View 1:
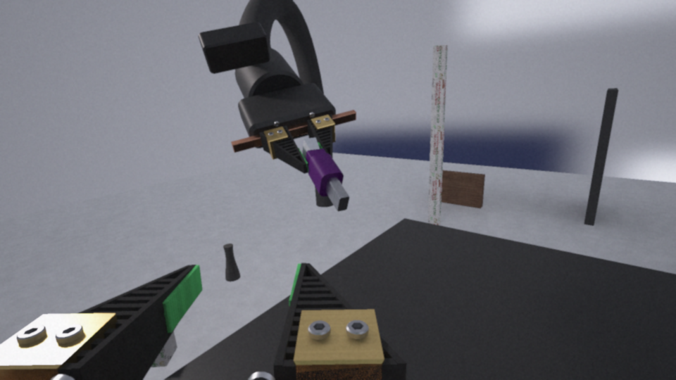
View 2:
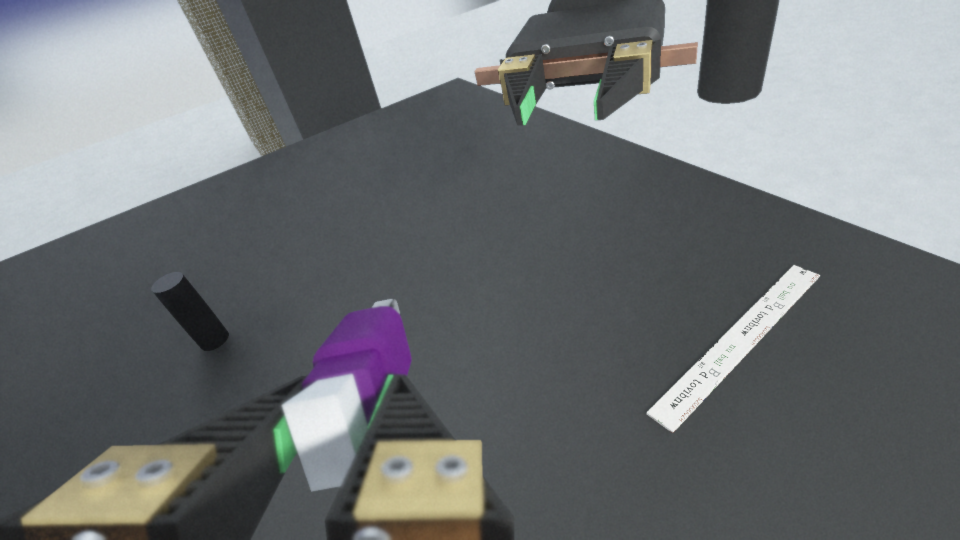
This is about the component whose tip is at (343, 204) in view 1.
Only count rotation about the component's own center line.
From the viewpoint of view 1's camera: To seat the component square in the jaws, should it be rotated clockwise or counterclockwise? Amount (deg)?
Counterclockwise, 11 deg
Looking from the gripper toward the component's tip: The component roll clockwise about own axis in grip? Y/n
No
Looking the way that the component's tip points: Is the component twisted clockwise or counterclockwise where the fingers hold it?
Counterclockwise
